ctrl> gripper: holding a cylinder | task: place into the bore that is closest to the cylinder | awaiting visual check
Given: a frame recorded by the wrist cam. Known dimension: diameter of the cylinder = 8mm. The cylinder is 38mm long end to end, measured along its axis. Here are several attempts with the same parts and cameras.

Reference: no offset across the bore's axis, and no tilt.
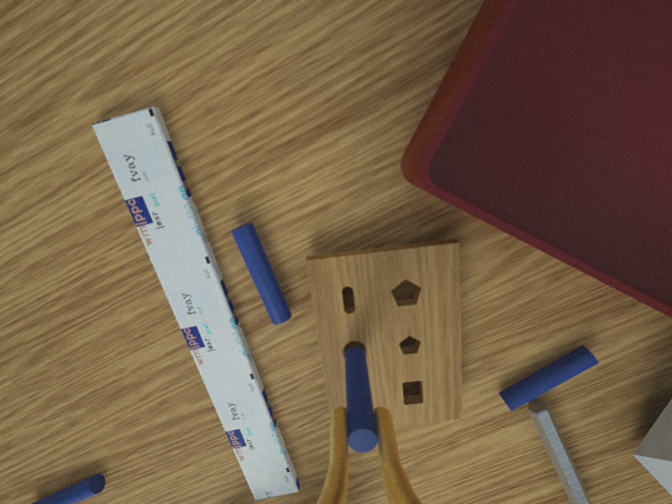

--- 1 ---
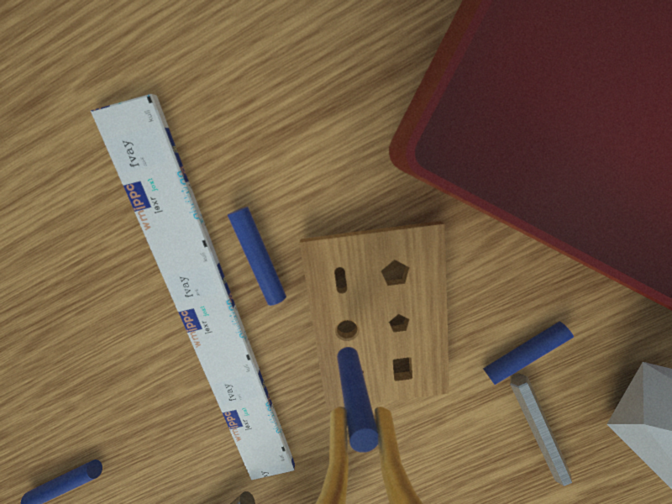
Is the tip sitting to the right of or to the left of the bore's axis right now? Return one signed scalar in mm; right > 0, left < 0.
-1.0
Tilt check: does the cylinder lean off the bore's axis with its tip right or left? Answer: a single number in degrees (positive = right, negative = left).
-3
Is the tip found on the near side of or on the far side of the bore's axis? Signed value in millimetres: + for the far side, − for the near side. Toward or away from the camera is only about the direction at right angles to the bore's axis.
4.4
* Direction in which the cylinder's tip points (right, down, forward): [-0.09, -0.30, 0.95]

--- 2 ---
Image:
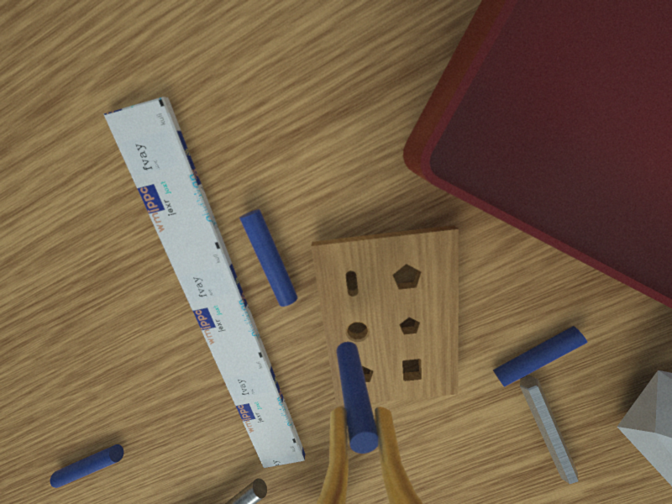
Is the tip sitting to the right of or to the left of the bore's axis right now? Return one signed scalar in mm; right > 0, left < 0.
-4.5
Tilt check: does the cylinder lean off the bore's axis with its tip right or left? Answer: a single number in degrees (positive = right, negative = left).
-5
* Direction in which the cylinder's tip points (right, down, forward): [-0.09, -0.38, 0.92]

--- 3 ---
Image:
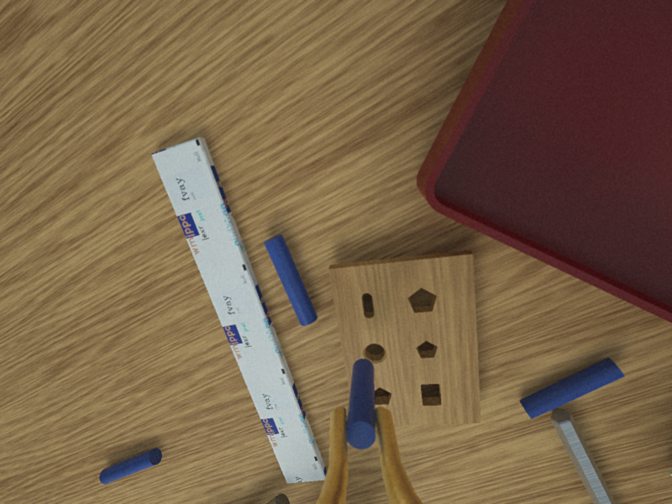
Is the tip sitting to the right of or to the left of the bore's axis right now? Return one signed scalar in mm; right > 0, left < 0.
-4.1
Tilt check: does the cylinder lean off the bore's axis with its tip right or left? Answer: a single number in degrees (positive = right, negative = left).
-2
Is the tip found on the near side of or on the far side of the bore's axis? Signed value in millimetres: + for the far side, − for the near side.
-1.5
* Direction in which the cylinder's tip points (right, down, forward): [0.10, -0.12, 0.99]

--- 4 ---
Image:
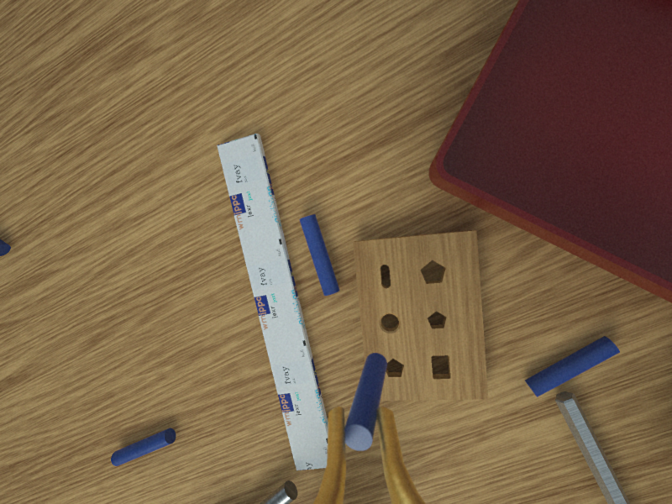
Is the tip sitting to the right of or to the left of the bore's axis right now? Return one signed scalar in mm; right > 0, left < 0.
-4.1
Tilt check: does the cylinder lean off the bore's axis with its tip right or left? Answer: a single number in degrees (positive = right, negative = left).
4
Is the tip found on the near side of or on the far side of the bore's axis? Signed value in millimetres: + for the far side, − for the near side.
6.0
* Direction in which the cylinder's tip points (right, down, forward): [0.24, -0.22, 0.95]

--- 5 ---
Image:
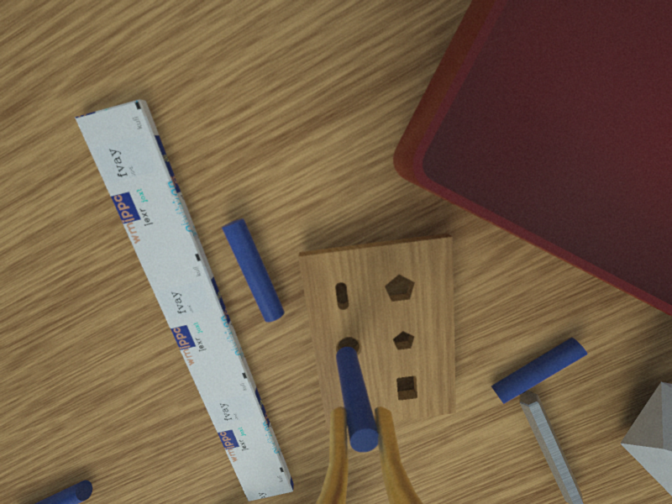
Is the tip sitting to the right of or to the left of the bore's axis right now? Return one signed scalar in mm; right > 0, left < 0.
-1.2
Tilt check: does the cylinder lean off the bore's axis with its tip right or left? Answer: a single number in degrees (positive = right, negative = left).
-4
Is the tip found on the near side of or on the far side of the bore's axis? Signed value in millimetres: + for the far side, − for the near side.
1.7
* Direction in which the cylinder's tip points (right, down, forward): [-0.10, -0.30, 0.95]

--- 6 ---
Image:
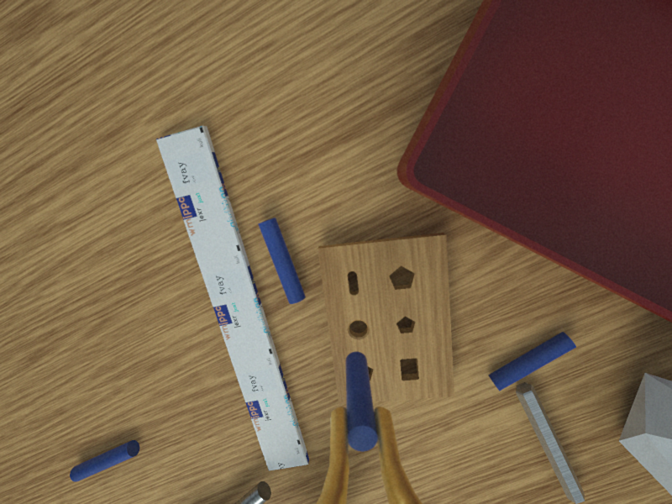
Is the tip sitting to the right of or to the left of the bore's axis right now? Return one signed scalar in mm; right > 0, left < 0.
-1.0
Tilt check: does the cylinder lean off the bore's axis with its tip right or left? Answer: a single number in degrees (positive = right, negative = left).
-2
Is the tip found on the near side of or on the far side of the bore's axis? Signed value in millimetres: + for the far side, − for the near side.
0.9
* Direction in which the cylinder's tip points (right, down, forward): [0.01, -0.23, 0.97]

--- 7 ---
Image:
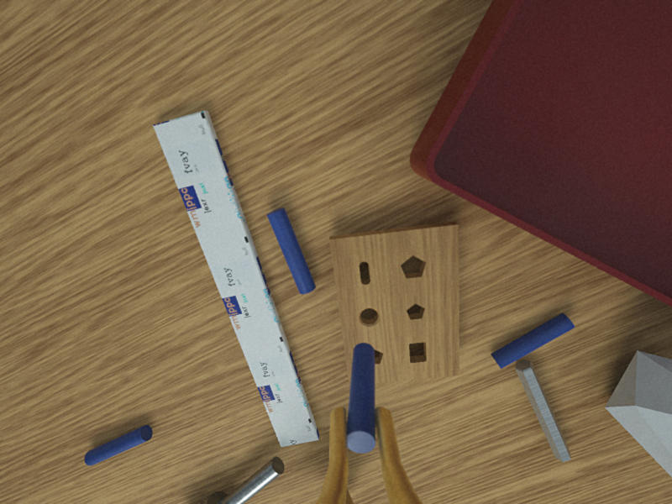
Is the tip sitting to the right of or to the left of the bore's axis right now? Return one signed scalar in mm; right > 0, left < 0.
-4.2
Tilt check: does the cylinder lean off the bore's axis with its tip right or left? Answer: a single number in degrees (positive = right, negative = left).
6
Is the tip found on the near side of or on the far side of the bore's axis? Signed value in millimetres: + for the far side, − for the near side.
-2.7
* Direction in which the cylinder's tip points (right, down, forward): [0.10, -0.36, 0.93]
